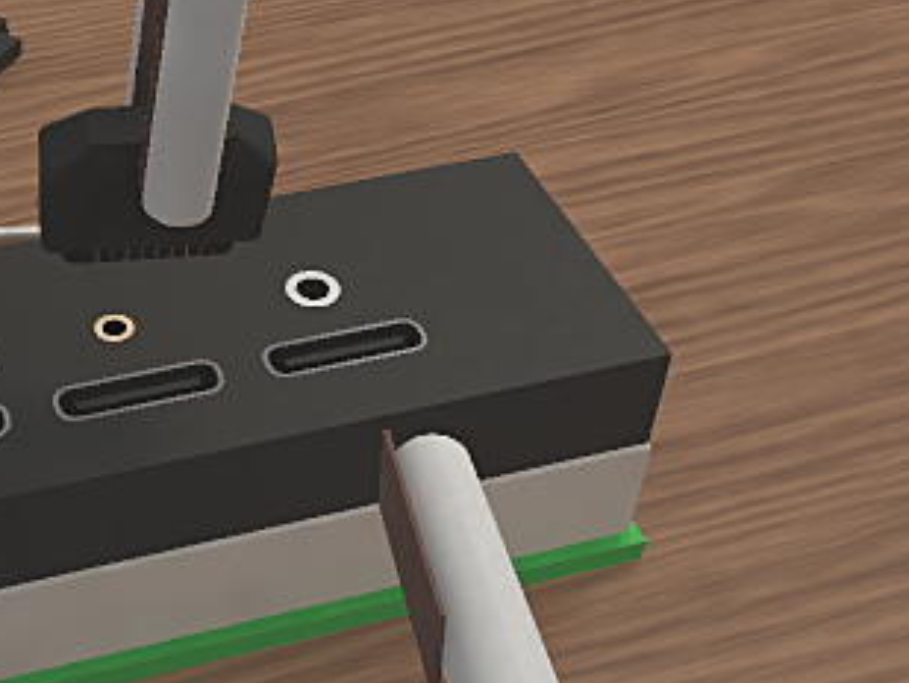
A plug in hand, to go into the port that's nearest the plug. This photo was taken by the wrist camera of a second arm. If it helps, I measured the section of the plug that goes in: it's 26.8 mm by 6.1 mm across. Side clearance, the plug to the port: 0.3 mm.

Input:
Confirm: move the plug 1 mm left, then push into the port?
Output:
Not yet. Tilt the plug's upper end 4 degrees left and 20 degrees farther from the camera, pivoting on its bottom. Turn it 9 degrees counterclockwise, as seen from its upper end. Then make that move, and slide it straight in.
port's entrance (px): (139, 390)
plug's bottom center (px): (146, 243)
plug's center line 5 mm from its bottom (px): (148, 226)
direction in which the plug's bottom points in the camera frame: [-0.05, 0.51, 0.86]
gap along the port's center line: 31 mm
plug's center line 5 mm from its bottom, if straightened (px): (146, 217)
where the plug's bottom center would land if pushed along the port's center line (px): (147, 388)
